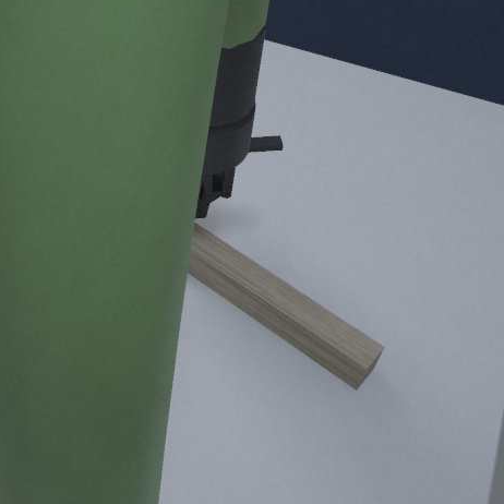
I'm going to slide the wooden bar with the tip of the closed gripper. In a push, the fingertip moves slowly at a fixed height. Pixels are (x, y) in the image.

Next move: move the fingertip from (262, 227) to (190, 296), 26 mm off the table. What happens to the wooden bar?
It slides, and turns counterclockwise by about 35° (seen from above).
